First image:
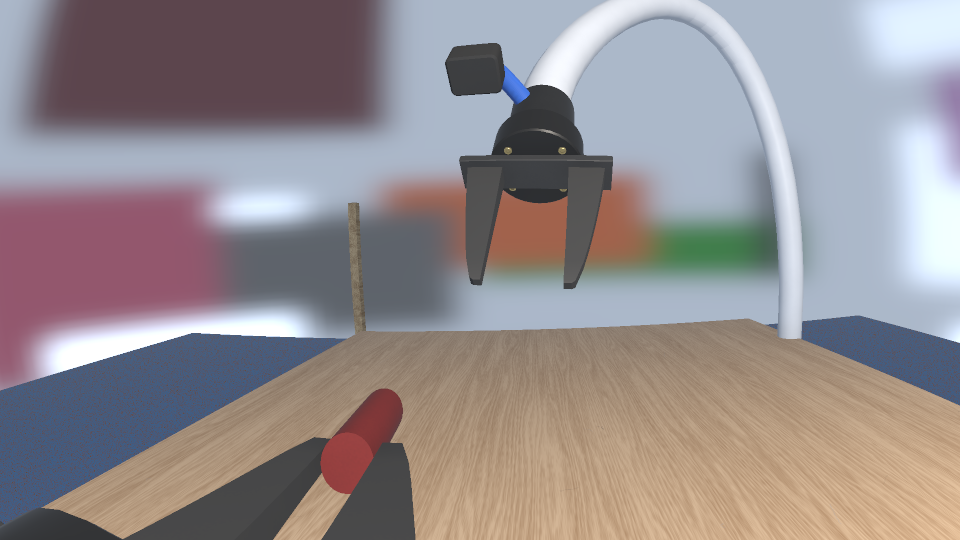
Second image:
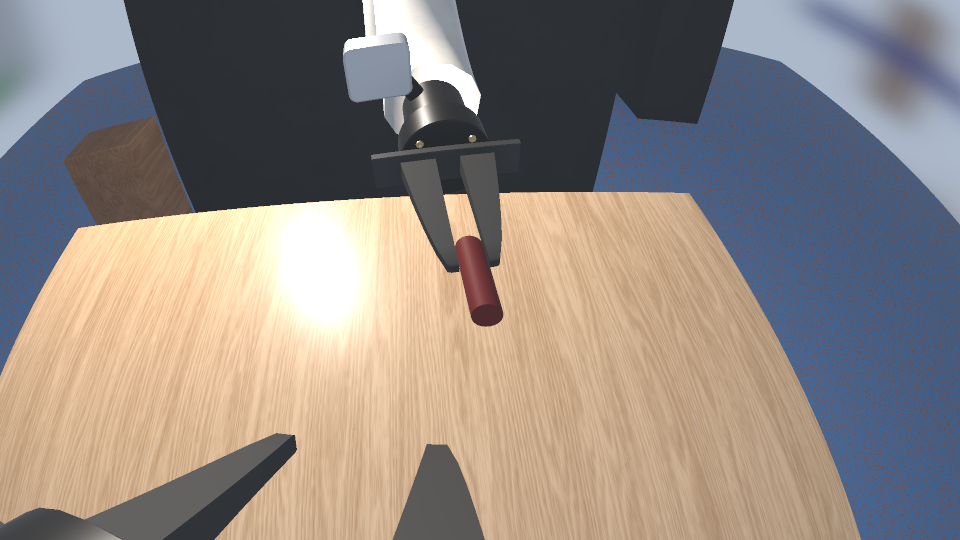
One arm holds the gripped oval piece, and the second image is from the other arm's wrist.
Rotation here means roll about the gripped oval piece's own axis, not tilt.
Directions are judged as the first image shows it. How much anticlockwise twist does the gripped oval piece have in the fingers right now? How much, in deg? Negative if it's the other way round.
-21
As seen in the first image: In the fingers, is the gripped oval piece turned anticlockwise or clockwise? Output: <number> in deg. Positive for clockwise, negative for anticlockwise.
21
